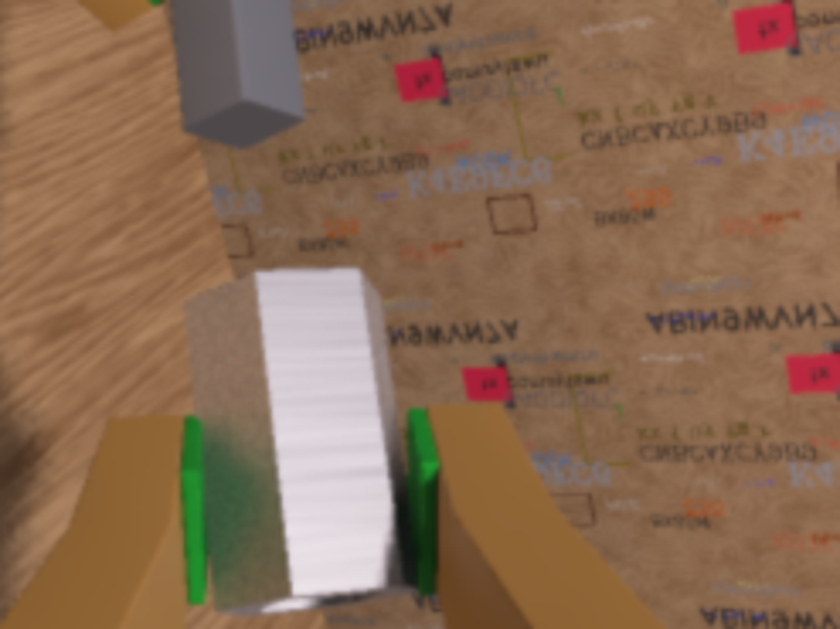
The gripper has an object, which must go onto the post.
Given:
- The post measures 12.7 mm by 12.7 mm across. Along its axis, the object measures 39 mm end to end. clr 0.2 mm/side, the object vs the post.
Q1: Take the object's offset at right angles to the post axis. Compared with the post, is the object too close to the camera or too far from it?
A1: Too close
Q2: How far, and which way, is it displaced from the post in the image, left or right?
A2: 2.6 mm right
